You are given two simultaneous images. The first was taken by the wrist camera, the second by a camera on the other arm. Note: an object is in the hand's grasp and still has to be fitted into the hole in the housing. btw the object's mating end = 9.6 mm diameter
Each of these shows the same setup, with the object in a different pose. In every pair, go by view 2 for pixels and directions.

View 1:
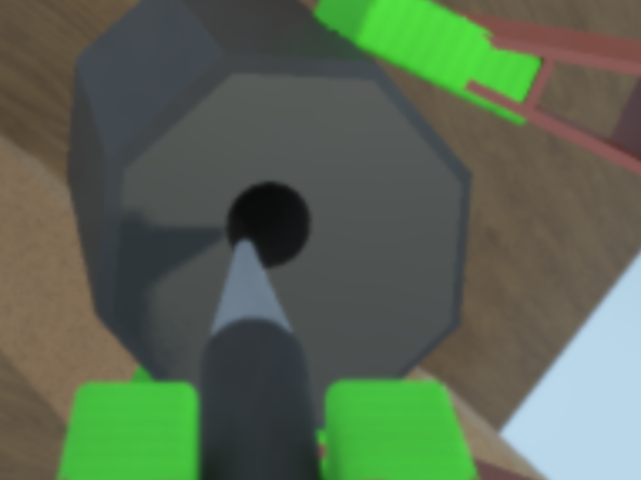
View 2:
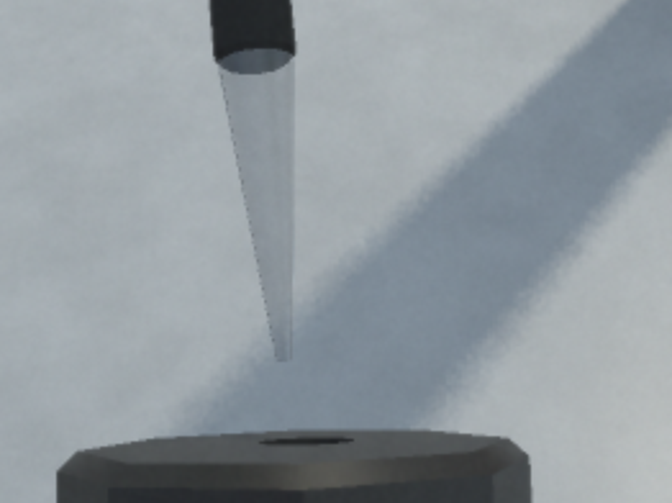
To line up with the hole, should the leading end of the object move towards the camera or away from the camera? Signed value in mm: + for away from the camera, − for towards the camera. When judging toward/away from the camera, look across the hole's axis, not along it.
-3.9

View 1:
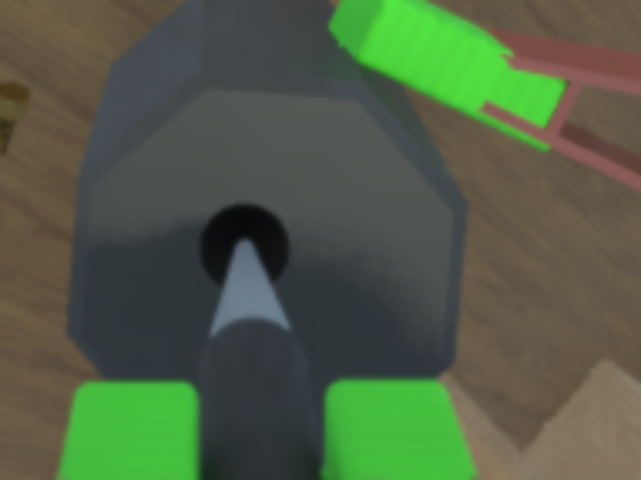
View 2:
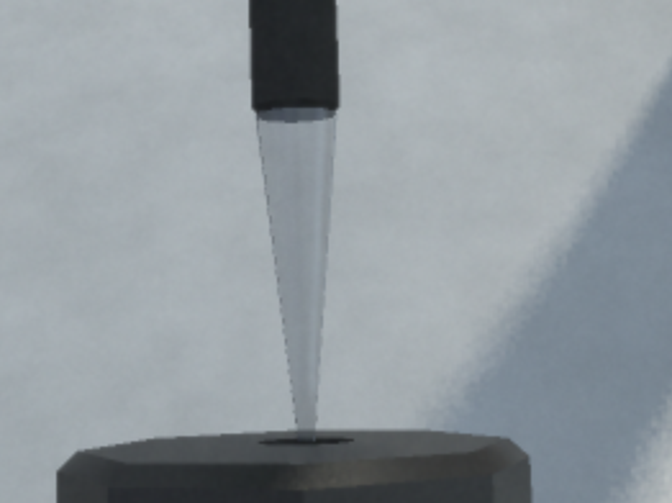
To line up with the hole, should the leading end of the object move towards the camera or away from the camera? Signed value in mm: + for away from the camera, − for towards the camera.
0.0

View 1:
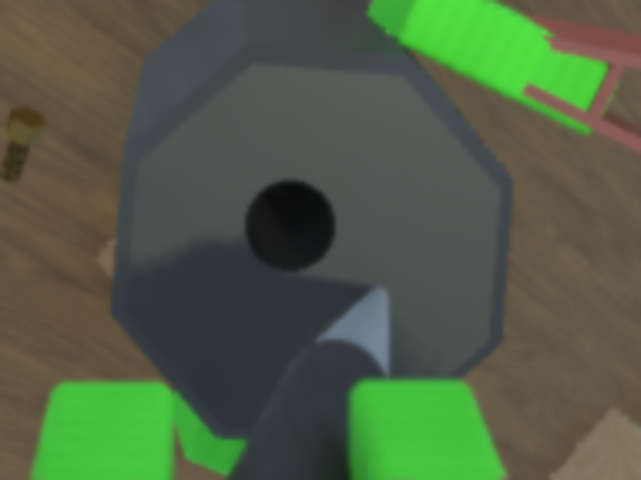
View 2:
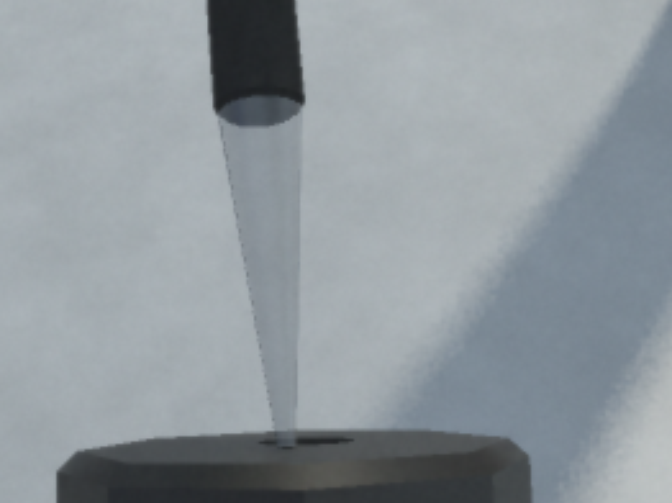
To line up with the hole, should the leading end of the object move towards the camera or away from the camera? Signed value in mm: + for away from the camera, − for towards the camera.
13.2

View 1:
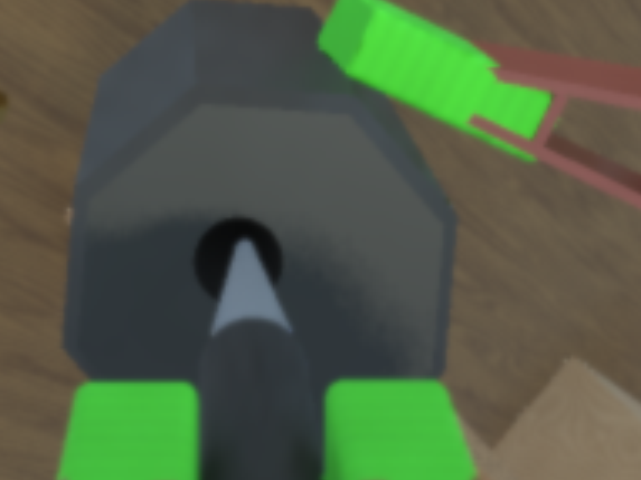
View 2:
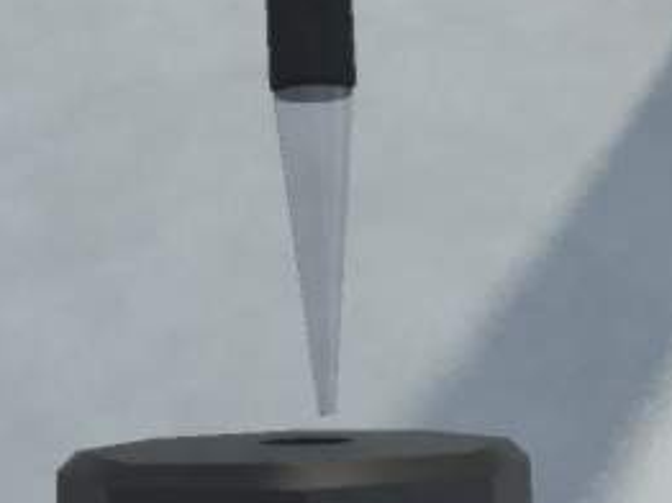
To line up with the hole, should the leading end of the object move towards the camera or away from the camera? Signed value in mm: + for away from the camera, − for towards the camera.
-0.7
